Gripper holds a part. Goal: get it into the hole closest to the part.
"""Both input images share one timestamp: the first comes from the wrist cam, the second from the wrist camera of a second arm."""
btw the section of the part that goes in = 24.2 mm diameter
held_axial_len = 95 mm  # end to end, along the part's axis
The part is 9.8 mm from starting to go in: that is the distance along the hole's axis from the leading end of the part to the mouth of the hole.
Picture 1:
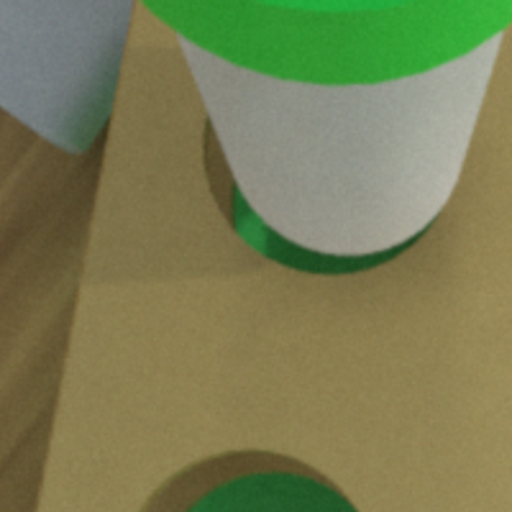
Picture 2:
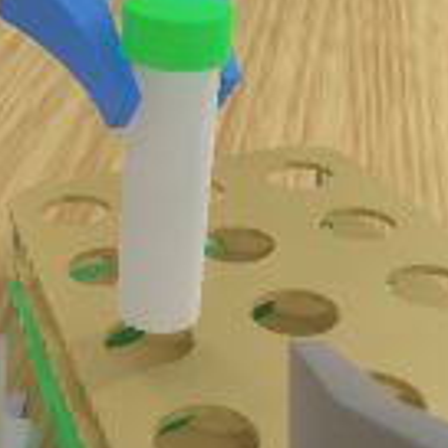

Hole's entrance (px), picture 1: [330, 149]
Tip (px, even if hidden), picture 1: [345, 136]
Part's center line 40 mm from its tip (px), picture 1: [341, 25]
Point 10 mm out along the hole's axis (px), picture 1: [323, 120]
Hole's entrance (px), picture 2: [149, 339]
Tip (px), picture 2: [157, 311]
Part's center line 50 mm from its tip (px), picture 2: [167, 158]
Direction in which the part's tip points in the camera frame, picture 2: [-0.04, 0.93, 0.36]
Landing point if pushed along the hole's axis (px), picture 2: [158, 339]
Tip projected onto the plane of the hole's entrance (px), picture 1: [351, 163]
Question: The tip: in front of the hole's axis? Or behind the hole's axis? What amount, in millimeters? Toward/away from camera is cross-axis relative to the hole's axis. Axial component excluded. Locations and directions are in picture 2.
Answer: In front, 0.3 mm
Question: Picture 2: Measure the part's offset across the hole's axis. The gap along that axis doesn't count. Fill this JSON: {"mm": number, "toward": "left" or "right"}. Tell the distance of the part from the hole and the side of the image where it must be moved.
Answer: {"mm": 2.7, "toward": "left"}
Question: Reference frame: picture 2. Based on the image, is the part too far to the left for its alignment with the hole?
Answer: No
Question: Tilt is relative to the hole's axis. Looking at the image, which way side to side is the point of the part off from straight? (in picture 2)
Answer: Left
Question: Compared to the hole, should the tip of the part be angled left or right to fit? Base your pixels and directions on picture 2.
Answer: Right.
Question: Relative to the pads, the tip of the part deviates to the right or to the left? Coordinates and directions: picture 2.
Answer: Left
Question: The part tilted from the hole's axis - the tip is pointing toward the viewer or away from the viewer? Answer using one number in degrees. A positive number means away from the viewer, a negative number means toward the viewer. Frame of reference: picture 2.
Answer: +3
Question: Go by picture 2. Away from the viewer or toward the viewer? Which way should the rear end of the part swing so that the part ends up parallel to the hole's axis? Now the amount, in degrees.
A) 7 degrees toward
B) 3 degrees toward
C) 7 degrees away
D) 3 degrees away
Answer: D
